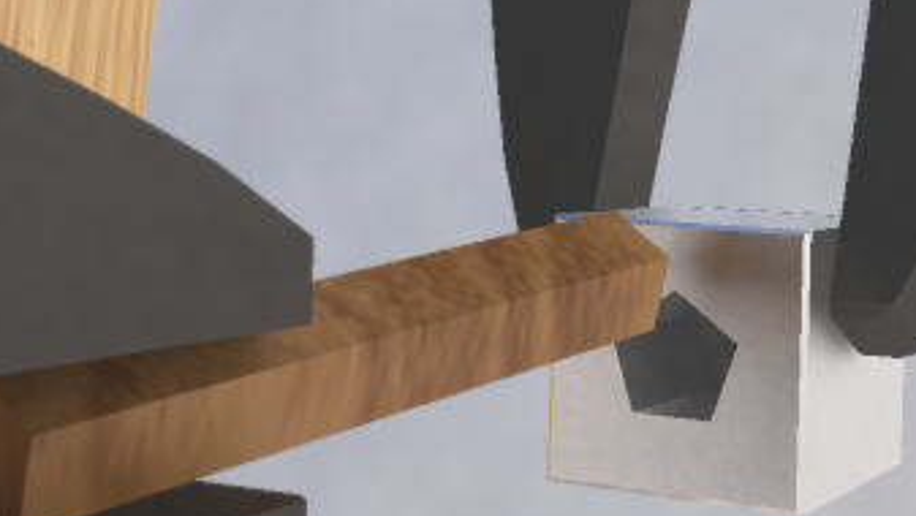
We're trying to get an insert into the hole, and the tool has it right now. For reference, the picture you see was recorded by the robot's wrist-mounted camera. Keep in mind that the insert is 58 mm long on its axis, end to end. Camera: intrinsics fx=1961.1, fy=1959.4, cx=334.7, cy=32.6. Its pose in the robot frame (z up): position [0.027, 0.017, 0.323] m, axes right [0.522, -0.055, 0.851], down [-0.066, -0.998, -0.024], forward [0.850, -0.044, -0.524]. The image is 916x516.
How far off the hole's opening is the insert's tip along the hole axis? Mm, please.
11 mm
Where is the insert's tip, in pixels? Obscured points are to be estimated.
(617, 274)
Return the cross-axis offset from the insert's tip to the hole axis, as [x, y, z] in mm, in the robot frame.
[-0.8, -7.1, 0.0]
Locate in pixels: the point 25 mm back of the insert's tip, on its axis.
(395, 337)
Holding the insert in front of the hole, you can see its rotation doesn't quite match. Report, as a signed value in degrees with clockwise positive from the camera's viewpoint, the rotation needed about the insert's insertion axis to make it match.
+3 degrees
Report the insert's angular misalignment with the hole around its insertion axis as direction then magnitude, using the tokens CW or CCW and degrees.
CCW 3
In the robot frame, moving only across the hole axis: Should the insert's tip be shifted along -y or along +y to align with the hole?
-y
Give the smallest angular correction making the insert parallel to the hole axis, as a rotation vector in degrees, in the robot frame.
[1, 12, -7]
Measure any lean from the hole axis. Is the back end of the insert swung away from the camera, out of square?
Yes
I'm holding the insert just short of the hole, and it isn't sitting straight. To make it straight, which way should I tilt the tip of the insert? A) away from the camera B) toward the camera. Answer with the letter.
A
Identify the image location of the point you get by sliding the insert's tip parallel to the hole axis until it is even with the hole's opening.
(672, 266)
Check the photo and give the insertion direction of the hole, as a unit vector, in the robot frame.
[0.99, -0.12, -0.03]
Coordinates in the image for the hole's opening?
(672, 360)
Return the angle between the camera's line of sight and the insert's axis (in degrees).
35
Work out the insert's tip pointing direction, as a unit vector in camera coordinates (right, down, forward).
[0.67, -0.07, 0.74]
